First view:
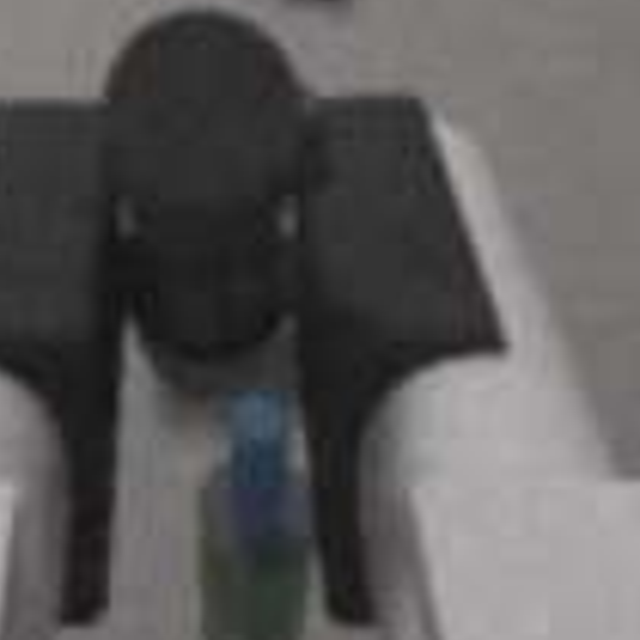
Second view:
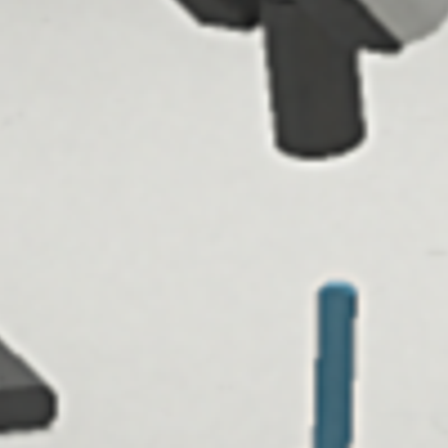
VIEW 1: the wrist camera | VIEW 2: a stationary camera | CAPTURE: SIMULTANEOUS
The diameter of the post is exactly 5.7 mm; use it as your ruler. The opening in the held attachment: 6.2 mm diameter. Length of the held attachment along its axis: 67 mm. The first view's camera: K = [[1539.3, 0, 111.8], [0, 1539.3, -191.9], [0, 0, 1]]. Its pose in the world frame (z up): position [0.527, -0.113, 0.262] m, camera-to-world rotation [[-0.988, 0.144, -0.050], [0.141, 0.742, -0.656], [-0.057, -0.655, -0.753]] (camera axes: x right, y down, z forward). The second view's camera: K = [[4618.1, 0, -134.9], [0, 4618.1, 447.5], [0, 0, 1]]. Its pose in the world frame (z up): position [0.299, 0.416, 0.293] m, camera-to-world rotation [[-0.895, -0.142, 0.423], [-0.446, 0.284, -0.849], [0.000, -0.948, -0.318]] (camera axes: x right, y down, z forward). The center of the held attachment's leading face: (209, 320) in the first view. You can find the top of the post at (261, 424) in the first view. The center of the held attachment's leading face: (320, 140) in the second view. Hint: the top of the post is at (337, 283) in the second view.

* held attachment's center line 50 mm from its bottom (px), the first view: (204, 186)
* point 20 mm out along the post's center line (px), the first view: (264, 342)
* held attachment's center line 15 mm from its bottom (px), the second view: (310, 42)
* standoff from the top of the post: 19.3 mm
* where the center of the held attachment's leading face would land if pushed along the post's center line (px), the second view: (316, 274)
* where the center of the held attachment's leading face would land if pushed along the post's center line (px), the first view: (211, 401)
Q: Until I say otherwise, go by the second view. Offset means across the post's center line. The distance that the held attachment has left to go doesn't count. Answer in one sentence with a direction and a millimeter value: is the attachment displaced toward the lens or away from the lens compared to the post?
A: It is displaced 4.3 mm away from the lens.
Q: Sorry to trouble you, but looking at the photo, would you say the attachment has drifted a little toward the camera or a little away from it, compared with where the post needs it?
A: away
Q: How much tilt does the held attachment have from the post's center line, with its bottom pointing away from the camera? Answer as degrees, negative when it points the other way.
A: 12
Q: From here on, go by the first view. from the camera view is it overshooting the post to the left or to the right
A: to the left
